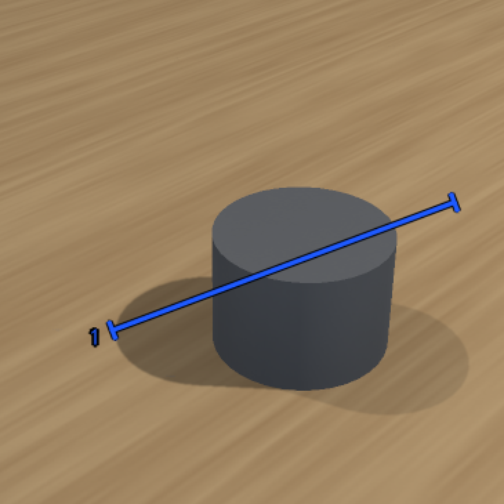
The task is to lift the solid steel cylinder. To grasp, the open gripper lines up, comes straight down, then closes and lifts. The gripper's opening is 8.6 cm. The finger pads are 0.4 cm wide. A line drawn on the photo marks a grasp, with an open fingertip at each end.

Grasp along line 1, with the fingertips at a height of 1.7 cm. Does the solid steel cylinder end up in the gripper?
Yes.
